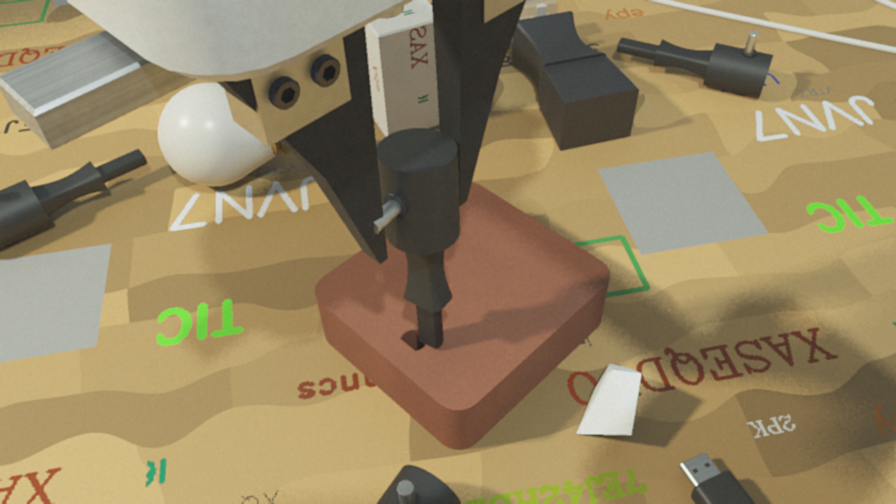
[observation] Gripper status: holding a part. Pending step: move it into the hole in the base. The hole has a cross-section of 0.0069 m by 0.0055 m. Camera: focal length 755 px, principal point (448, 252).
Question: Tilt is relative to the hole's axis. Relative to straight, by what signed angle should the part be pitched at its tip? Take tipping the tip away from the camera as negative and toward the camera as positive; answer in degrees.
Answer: -6°

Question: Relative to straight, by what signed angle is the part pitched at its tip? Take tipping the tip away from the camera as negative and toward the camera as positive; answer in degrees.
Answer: +6°

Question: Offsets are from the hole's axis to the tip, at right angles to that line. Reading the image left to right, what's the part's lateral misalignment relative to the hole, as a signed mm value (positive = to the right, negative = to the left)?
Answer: +4.5 mm

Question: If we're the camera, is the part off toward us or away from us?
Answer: toward us

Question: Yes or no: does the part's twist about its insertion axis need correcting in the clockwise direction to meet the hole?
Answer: Yes

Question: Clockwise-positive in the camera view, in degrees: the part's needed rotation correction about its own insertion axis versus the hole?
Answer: 12°
